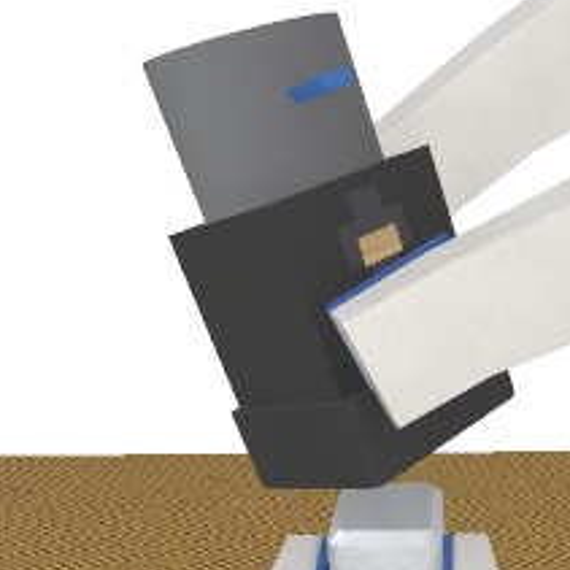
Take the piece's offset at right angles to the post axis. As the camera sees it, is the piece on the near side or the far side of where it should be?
the far side
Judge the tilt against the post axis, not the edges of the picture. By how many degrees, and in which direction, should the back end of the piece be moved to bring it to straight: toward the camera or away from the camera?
2°, toward the camera
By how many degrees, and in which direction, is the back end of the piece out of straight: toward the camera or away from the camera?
2°, away from the camera
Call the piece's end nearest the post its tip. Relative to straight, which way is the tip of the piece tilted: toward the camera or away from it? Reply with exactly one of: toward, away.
toward
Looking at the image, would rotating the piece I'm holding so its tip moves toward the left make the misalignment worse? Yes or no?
No
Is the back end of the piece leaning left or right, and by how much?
Left, 17°
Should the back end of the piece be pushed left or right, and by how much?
Right, 17°
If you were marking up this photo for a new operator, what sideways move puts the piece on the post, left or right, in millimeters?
Left, 0.9 mm
